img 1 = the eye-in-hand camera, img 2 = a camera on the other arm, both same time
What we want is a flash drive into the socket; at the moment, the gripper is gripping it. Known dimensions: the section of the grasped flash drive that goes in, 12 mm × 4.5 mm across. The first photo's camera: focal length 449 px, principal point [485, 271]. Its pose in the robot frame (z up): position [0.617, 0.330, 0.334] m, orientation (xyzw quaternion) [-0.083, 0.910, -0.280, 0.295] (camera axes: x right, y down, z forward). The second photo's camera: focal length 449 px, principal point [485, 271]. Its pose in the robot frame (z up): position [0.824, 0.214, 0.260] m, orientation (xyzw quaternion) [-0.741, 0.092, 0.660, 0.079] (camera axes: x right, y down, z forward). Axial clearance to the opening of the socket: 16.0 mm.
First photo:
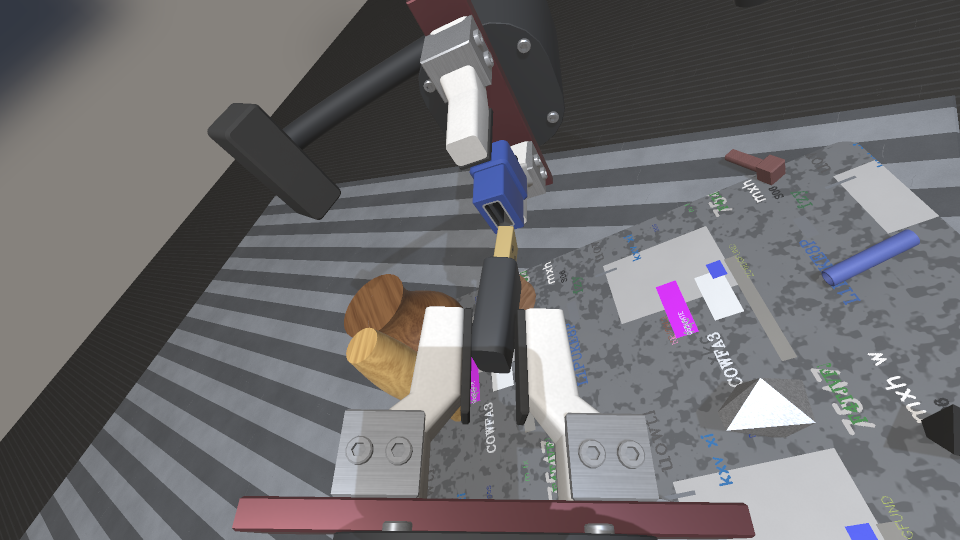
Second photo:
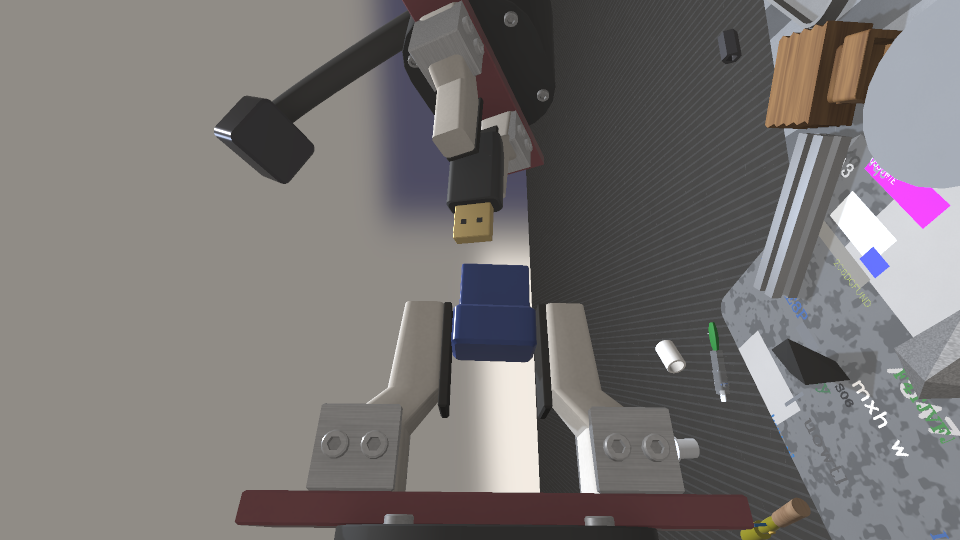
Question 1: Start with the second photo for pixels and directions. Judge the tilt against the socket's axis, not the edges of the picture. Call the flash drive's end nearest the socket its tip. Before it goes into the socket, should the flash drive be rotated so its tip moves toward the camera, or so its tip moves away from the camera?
It should be rotated so its tip moves toward the camera.
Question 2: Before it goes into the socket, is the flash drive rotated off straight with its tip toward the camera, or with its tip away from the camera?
It's rotated with its tip away from the camera.
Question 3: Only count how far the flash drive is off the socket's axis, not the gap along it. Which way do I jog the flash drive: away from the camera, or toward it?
toward
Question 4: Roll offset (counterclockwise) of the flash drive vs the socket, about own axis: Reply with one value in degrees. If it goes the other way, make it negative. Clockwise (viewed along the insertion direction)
-16
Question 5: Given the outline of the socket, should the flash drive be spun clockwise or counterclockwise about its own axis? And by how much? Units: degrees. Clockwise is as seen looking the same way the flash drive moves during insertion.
16 degrees counterclockwise
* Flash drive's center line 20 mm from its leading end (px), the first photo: [499, 297]
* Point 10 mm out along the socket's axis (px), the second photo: [495, 244]
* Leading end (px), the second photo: [472, 239]
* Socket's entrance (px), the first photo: [499, 215]
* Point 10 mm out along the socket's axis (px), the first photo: [498, 239]
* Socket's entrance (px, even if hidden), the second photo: [494, 273]
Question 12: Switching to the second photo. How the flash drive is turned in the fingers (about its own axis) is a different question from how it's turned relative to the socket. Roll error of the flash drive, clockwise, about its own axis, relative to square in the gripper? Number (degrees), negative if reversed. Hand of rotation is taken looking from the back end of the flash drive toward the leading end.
-11
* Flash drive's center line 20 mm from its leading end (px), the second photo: [475, 186]
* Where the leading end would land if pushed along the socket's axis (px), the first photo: [508, 197]
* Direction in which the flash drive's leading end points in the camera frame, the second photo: [-0.04, 0.92, -0.39]
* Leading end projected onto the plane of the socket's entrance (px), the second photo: [470, 283]
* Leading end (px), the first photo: [508, 237]
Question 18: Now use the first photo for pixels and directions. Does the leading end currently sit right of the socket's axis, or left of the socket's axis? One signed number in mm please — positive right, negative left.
+3
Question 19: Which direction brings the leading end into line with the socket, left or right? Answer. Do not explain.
Left
